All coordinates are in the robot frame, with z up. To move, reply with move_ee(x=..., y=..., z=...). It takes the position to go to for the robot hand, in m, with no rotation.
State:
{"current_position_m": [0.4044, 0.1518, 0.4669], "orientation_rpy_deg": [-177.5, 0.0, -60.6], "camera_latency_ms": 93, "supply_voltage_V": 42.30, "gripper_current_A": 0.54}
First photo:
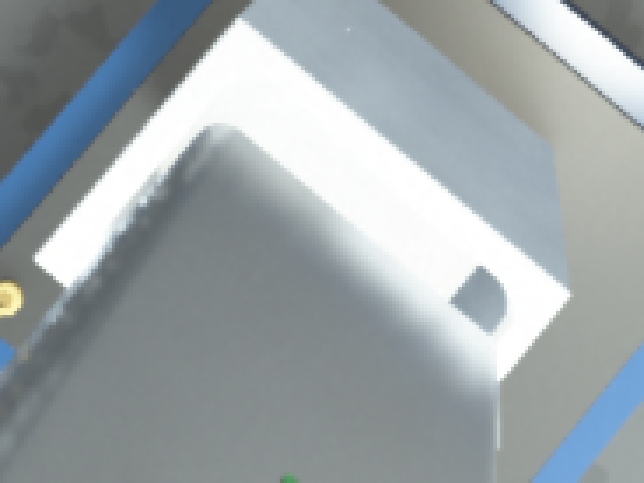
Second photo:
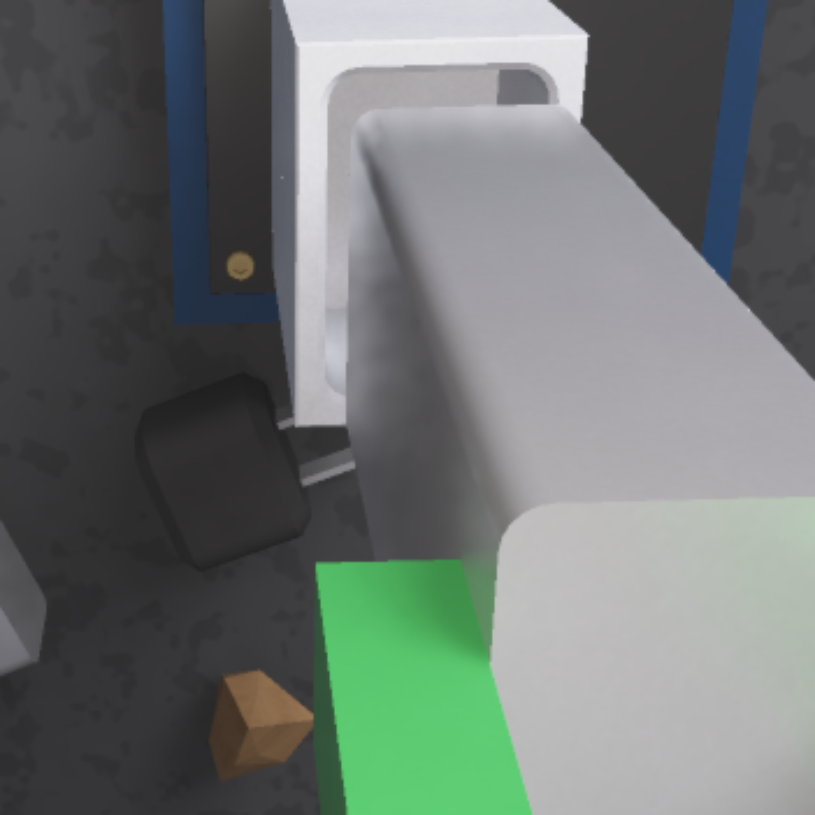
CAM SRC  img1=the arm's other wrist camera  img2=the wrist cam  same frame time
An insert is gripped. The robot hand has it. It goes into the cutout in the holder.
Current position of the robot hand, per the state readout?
[0.4044, 0.1518, 0.4669]
